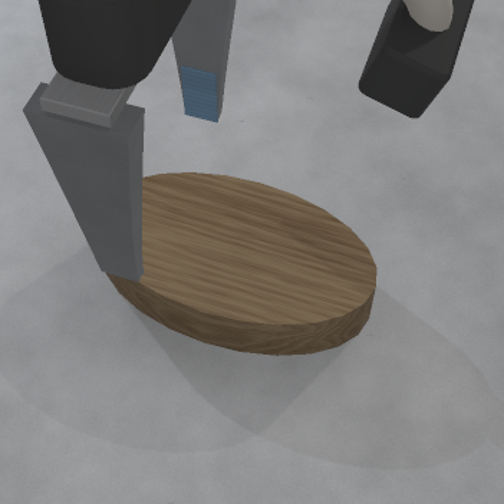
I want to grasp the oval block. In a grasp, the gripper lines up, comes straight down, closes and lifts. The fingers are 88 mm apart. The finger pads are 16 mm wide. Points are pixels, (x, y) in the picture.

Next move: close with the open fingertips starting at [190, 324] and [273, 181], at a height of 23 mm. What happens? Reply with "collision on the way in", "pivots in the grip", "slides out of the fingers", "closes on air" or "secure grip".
secure grip
